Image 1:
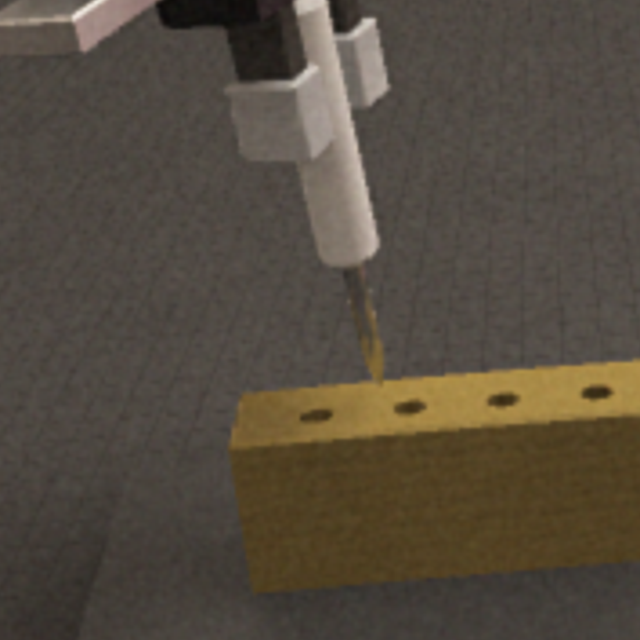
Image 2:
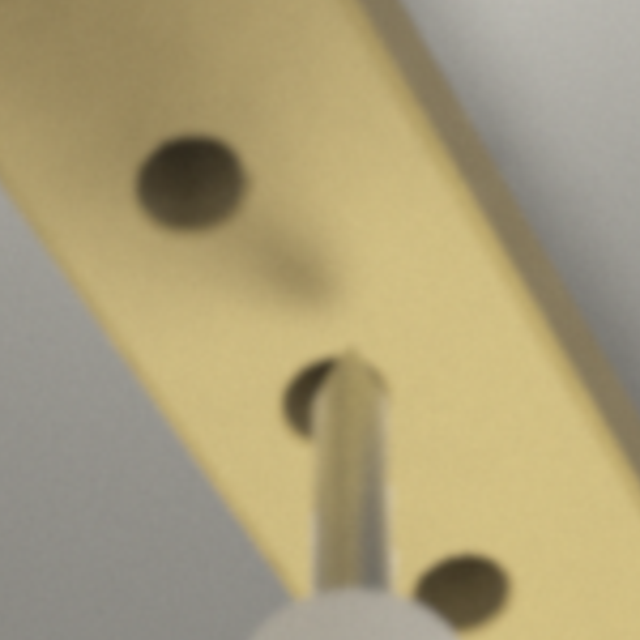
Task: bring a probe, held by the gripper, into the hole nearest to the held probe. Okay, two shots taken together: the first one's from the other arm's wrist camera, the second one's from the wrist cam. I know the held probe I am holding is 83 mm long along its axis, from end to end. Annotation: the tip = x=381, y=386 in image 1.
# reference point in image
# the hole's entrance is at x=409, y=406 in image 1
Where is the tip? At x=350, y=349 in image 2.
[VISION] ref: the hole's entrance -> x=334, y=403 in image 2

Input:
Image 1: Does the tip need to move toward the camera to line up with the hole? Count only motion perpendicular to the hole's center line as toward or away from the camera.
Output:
Yes
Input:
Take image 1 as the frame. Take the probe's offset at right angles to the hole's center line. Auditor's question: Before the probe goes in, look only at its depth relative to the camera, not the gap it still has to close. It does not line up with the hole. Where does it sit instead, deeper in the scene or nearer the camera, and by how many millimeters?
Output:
Deeper in the scene, 3.7 mm
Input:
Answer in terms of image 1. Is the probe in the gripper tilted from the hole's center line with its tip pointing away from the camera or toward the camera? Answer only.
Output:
Away
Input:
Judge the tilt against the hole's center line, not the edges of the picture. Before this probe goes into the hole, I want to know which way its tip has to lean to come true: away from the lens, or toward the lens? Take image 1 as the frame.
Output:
Toward the lens
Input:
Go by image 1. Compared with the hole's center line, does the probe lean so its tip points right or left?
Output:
Right
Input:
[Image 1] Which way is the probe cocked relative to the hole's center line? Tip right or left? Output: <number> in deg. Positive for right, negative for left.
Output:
6
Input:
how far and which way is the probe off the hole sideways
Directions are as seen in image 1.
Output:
5.2 mm left
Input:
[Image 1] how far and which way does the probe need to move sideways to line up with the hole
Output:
5.2 mm right
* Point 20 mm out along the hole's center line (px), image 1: x=400, y=314
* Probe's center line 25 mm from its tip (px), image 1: x=355, y=278
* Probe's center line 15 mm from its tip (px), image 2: x=352, y=493
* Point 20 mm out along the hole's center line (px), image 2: x=388, y=606
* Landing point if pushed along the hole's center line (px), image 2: x=342, y=318
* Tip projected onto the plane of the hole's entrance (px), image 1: x=382, y=401
